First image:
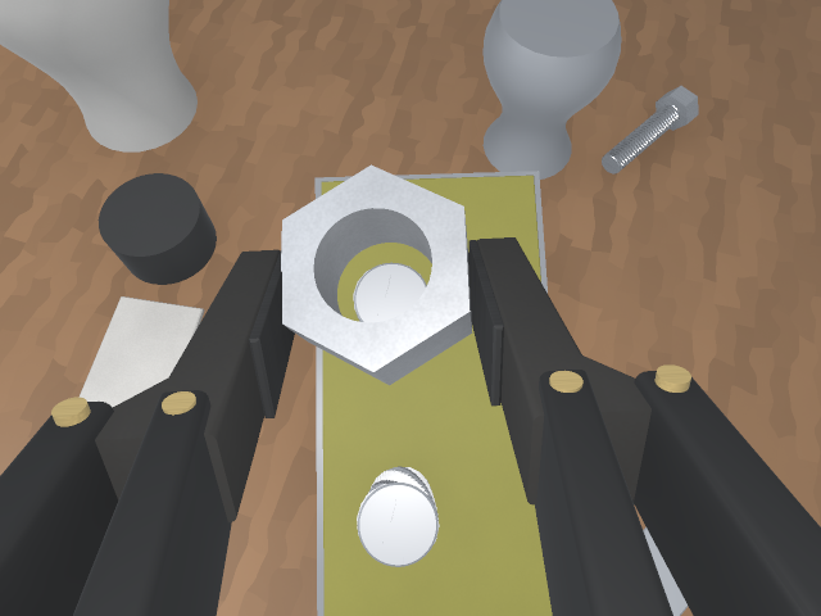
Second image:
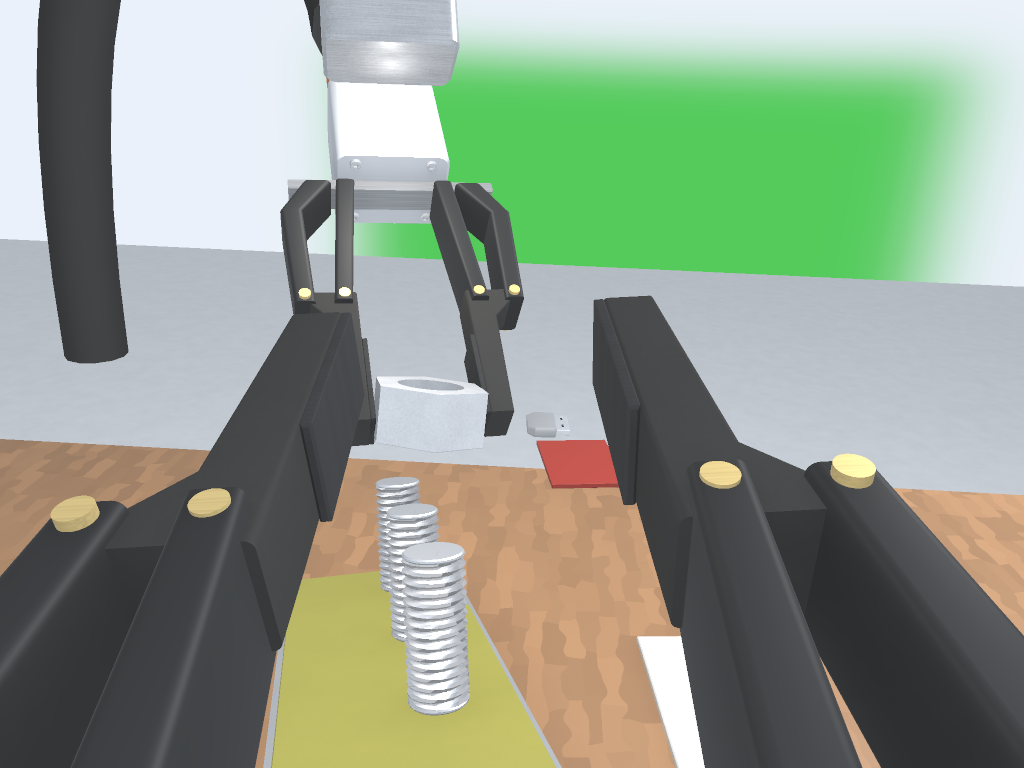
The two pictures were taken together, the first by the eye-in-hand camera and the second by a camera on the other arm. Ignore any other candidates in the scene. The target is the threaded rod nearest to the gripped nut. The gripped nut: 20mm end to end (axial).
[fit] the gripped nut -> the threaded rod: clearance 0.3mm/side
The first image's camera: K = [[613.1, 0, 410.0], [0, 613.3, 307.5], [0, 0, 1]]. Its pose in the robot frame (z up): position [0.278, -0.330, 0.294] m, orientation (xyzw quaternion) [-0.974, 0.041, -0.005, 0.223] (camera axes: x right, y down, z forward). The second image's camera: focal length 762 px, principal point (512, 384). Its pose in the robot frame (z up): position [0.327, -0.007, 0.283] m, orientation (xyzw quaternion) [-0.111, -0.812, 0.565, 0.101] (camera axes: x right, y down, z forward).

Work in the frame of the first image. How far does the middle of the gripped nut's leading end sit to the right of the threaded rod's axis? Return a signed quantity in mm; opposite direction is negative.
0.3
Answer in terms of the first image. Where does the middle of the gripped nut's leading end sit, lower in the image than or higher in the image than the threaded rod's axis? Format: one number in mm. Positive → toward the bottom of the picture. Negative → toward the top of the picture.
6.0
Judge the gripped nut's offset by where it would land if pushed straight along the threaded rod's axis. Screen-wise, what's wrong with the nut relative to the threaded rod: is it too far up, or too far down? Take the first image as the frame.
It's too far down on the screen.
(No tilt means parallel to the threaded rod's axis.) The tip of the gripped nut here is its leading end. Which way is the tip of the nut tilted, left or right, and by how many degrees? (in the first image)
Right, 7 degrees
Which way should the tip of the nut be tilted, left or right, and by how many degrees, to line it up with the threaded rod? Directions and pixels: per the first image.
Left, 7 degrees
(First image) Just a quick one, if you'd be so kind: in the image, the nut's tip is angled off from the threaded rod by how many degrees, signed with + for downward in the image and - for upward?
+4°
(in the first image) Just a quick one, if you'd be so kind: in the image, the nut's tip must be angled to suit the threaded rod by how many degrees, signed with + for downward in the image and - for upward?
-4°
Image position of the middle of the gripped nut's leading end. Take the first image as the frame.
(388, 291)
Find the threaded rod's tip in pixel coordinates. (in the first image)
(391, 299)
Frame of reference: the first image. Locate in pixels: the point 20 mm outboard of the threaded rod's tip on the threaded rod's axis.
(389, 285)
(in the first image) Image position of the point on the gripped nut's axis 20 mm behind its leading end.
(372, 264)
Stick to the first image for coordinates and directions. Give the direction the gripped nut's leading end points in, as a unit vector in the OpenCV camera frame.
[0.12, 0.25, 0.96]
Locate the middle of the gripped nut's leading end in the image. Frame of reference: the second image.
(426, 439)
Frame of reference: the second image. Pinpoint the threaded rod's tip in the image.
(433, 550)
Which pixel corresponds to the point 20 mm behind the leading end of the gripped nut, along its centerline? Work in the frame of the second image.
(431, 385)
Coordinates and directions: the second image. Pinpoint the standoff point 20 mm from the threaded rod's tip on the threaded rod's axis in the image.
(430, 497)
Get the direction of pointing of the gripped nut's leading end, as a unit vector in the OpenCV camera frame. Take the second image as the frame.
[-0.11, 0.99, 0.13]
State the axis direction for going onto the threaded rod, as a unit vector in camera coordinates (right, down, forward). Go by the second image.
[0.03, 1.00, 0.08]
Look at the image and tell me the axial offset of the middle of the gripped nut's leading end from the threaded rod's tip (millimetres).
40.7 mm
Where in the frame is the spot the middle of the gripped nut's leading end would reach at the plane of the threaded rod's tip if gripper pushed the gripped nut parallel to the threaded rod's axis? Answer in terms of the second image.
(430, 546)
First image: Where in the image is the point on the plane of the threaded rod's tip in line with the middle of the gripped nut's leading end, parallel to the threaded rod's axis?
(392, 318)
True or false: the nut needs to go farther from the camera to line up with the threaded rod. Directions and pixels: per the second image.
False
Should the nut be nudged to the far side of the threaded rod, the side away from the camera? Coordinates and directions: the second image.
No
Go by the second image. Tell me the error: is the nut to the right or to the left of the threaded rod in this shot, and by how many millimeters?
To the left, 0.9 millimeters
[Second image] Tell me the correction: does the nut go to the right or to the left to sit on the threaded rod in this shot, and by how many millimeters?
To the right, 0.9 millimeters
